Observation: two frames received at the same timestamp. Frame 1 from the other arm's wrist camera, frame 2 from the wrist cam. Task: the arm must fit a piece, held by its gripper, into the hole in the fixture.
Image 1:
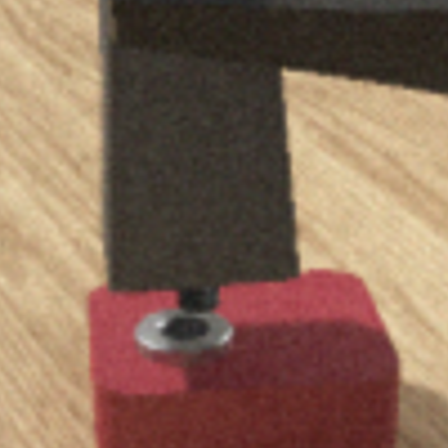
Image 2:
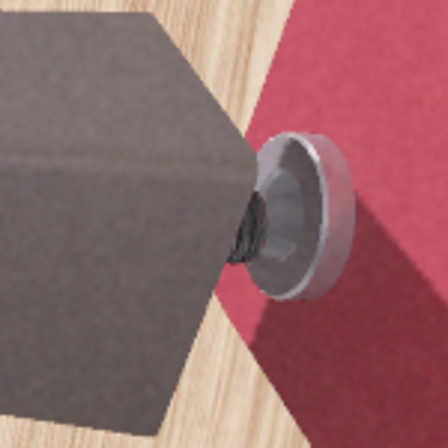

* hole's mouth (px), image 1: [183, 328]
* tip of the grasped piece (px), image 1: [198, 305]
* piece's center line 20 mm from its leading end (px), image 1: [194, 199]
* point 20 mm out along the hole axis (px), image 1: [182, 224]
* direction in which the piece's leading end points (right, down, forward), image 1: [0.07, 0.89, 0.45]
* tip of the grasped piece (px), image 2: [250, 227]
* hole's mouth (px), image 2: [278, 215]
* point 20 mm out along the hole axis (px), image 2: [92, 205]
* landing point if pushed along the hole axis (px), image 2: [289, 229]
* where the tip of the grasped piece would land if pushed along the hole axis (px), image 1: [199, 326]

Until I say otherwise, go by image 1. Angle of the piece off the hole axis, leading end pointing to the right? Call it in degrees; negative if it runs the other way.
+2

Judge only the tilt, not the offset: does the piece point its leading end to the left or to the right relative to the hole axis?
right

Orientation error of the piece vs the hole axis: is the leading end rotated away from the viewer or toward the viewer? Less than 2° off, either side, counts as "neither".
neither

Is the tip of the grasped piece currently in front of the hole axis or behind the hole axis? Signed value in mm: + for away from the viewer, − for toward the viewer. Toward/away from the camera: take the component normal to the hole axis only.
0

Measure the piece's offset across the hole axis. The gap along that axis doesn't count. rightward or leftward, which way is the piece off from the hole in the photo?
rightward

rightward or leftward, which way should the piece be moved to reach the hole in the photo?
leftward
